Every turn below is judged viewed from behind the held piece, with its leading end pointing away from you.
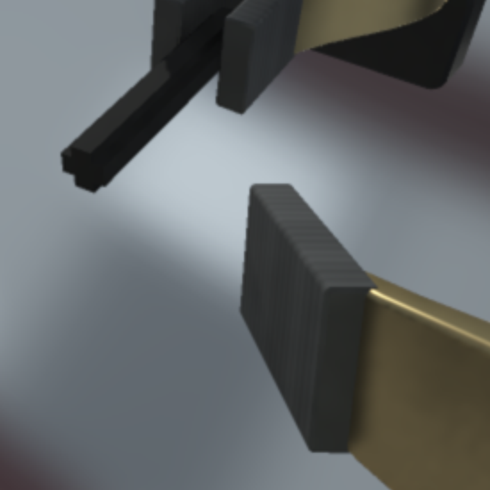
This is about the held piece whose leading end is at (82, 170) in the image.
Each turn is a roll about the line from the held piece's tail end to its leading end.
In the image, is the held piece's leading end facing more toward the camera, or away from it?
Toward
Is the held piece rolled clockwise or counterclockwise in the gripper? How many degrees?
6.1° clockwise
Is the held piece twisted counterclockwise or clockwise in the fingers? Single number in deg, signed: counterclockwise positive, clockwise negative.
-6.1
